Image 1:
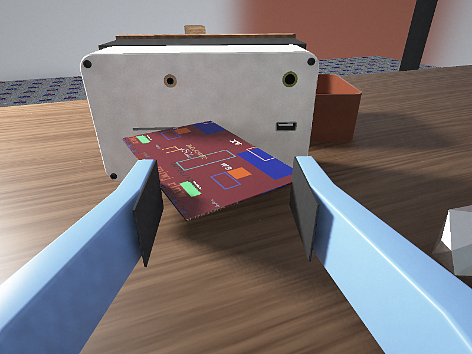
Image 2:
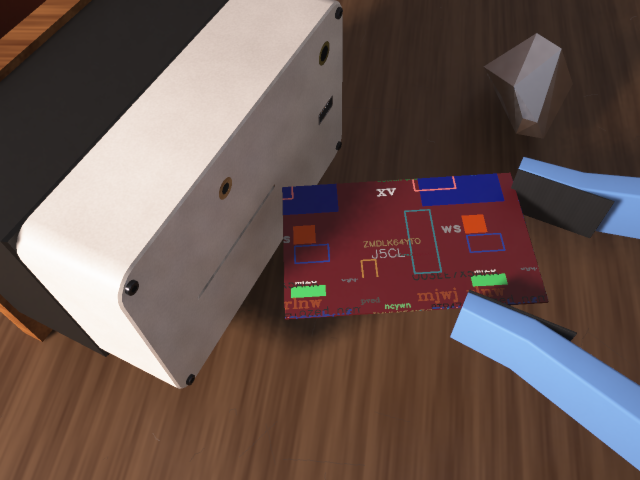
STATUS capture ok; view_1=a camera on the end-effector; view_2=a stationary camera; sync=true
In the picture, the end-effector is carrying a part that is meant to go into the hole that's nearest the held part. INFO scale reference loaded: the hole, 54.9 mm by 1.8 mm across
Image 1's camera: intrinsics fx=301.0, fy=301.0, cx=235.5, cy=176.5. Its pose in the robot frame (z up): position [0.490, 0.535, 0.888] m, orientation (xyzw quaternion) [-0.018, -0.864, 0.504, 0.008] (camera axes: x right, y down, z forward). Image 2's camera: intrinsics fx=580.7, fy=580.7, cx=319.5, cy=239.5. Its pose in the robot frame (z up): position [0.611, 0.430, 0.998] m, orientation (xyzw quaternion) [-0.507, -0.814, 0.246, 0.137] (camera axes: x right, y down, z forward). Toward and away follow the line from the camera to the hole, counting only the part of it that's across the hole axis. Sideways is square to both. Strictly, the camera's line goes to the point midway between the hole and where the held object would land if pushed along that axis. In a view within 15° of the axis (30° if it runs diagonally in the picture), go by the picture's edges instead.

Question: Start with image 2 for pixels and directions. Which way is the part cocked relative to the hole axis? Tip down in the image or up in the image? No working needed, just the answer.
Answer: down
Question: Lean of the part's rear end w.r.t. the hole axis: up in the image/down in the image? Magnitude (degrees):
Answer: 26 degrees up
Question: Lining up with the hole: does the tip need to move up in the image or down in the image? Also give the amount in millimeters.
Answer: 3 mm down
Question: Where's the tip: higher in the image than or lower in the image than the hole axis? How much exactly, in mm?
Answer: 3 mm higher
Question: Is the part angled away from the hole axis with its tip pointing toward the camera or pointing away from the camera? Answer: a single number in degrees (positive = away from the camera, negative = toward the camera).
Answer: -14
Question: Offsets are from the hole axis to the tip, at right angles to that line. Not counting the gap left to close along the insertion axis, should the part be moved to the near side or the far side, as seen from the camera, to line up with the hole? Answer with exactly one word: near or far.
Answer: far
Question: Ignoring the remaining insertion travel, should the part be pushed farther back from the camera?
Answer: Yes.
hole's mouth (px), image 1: (175, 128)
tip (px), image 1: (169, 129)
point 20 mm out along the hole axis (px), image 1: (170, 140)
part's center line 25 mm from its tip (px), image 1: (186, 143)
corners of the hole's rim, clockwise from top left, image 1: (133, 127), (216, 126), (216, 129), (133, 130)
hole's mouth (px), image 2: (238, 238)
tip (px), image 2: (283, 248)
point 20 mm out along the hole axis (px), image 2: (286, 258)
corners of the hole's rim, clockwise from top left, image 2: (273, 184), (274, 187), (199, 298), (198, 295)
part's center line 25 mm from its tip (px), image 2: (354, 244)
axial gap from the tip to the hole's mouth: 20 mm
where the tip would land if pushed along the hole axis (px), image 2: (235, 228)
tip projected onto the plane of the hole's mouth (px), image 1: (174, 118)
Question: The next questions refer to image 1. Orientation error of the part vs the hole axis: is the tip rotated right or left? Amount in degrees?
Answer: 26 degrees left
